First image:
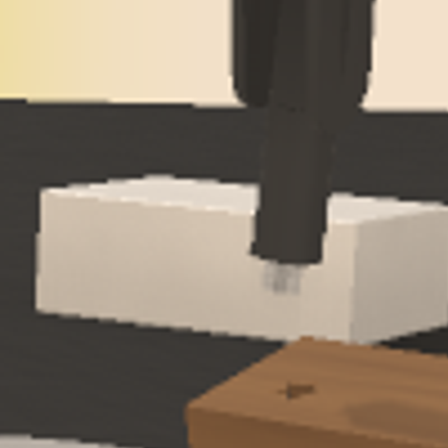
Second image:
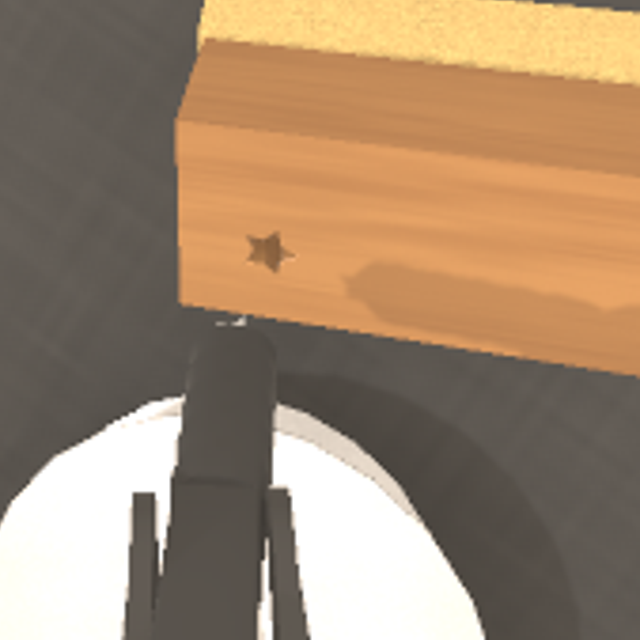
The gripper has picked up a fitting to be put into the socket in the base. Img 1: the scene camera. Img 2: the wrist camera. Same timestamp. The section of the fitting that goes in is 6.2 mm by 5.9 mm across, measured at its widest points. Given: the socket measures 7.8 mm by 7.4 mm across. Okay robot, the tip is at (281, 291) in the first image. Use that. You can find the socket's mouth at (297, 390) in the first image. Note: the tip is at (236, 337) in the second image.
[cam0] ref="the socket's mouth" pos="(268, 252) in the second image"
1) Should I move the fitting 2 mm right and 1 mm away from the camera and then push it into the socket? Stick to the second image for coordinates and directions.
No. Swing the fitting's rear end 4° left and 14° away from the camera, pivoting on its tip. Turn it 3° clockwise, as seen from its rear end. Then make that move, and guide it straight in.
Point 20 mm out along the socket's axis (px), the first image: (285, 271)
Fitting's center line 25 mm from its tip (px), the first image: (301, 135)
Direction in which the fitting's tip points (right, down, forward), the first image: [-0.12, 0.98, 0.16]
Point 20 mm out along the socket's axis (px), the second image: (246, 371)
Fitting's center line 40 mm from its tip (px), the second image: (210, 607)
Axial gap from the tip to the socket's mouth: 16 mm
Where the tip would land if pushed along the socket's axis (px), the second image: (255, 245)
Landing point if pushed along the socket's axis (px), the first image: (291, 386)
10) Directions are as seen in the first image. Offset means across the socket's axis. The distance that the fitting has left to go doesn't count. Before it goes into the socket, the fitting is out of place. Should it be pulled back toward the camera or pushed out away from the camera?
Pulled back
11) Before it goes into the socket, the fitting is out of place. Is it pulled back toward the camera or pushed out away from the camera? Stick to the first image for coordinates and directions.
Pushed out
